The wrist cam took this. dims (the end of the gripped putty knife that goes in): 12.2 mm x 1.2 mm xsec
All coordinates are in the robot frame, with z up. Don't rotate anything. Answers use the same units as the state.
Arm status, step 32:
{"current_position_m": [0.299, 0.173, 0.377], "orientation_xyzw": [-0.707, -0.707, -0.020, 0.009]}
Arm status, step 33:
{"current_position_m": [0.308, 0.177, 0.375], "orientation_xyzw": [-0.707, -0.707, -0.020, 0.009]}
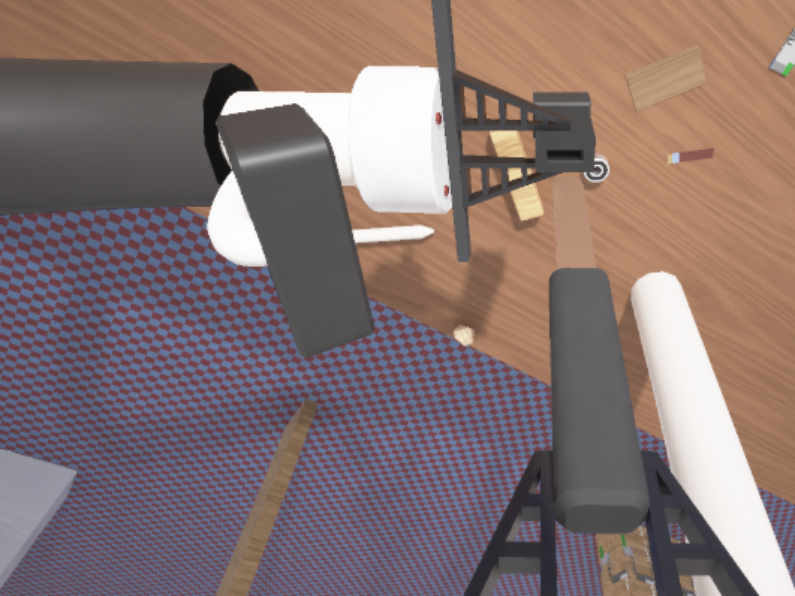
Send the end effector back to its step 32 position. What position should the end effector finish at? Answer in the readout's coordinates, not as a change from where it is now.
[0.299, 0.173, 0.377]

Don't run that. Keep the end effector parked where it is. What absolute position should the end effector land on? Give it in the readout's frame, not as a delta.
[0.308, 0.177, 0.375]
